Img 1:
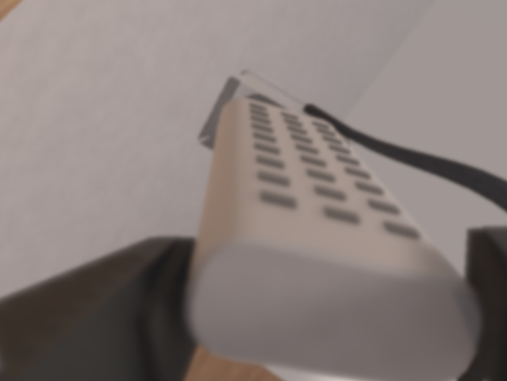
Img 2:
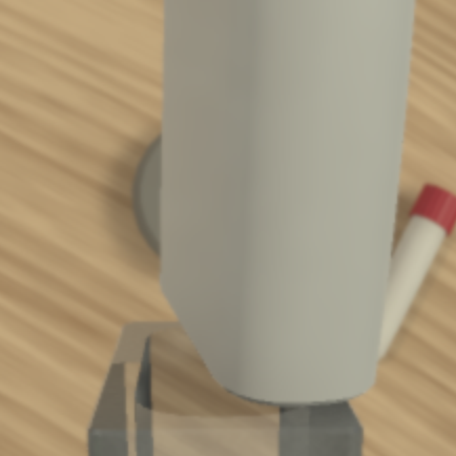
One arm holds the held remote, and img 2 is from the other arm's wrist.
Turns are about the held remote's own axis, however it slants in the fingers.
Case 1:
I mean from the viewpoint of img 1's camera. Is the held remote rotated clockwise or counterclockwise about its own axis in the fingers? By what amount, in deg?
clockwise, 19 deg

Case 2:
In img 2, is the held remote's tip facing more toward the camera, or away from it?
away
